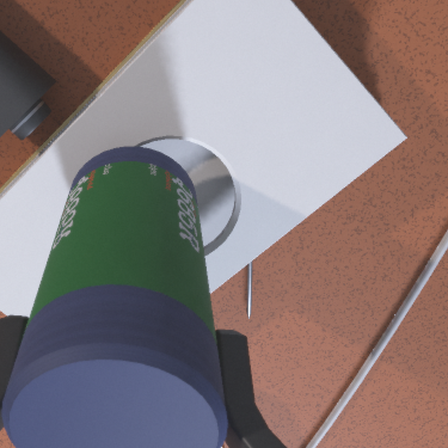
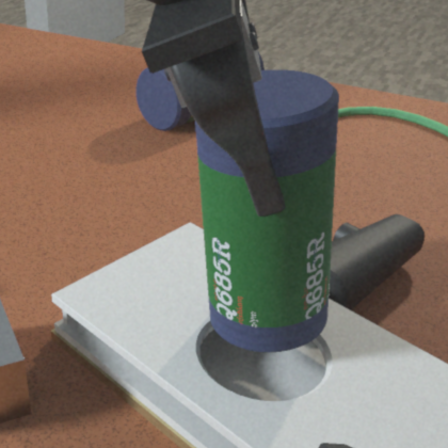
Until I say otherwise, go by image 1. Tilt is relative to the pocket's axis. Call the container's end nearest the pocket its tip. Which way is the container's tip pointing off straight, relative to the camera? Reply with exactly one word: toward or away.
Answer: toward

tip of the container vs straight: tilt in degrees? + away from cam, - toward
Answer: -7.1°

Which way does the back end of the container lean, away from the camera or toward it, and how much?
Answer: Away from the camera, 7.1 degrees.

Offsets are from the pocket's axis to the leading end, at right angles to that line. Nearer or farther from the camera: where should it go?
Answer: farther

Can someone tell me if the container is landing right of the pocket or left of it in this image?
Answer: It's landing left of it.

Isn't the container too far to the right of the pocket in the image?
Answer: No
